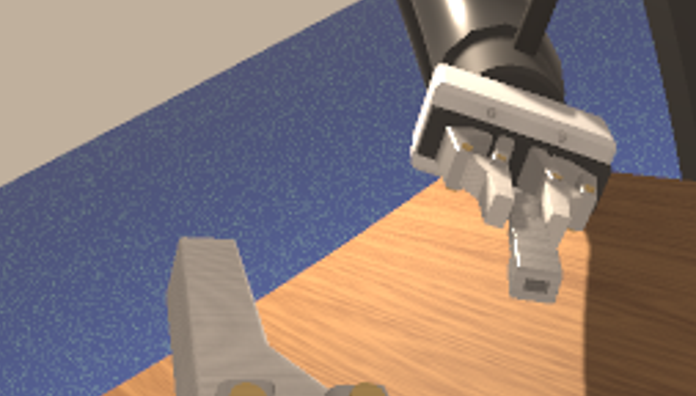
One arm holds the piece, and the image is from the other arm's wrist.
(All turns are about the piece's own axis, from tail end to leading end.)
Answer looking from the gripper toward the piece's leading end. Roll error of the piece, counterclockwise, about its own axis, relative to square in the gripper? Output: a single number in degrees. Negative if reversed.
-10

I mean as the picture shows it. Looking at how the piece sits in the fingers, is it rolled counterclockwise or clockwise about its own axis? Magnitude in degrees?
10° counterclockwise

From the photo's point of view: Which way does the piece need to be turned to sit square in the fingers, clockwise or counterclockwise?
clockwise
